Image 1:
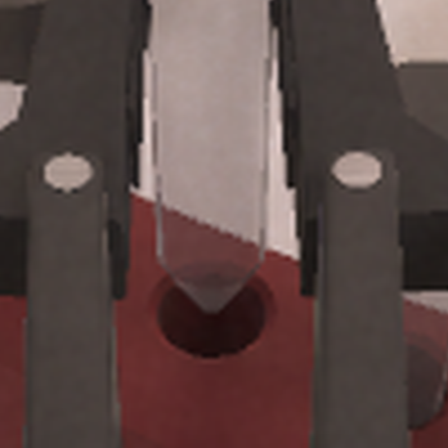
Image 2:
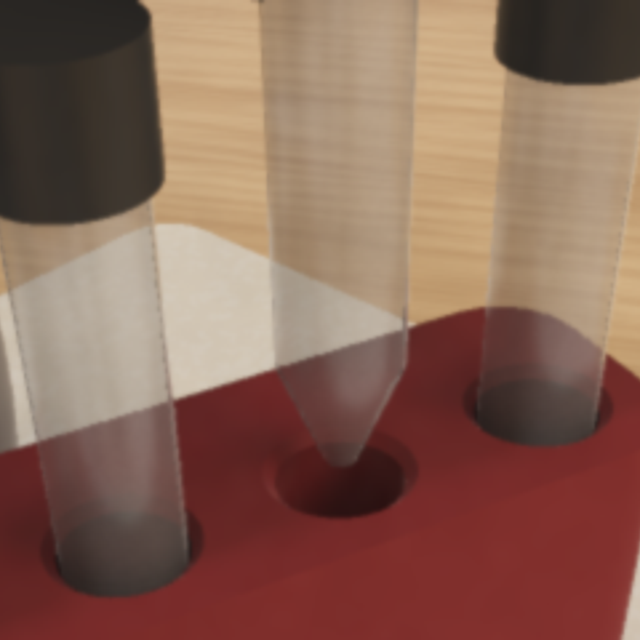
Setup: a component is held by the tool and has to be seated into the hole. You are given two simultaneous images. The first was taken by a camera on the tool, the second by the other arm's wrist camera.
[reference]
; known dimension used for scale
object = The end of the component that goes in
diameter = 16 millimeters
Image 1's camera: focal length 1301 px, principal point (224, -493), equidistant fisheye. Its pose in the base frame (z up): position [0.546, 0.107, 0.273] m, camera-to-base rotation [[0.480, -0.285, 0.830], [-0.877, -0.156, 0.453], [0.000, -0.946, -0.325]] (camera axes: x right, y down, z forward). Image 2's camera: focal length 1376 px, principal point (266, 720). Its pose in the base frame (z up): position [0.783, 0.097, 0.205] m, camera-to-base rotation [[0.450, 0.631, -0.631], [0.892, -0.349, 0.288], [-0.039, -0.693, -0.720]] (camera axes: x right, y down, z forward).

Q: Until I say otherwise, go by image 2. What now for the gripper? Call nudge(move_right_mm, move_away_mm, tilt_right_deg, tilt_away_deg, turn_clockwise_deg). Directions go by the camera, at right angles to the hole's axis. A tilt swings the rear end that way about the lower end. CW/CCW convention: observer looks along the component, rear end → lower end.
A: nudge(-0.1, 0.0, 0, 0, 0)
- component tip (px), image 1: (211, 302)
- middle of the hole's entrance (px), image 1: (211, 309)
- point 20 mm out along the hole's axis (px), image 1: (210, 233)
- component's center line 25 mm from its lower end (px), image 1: (211, 203)
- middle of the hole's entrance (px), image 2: (340, 470)
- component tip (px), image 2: (340, 458)
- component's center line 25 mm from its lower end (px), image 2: (339, 278)
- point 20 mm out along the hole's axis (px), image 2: (340, 331)
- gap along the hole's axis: 2 mm
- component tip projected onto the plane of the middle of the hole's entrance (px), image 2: (340, 470)
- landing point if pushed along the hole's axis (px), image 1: (211, 308)
